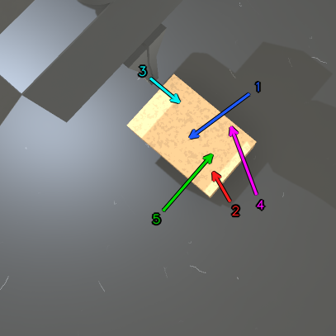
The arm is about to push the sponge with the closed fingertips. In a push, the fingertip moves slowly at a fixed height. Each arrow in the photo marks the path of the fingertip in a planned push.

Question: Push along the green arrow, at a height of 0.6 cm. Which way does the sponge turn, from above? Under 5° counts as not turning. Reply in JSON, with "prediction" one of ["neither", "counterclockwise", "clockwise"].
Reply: {"prediction": "counterclockwise"}
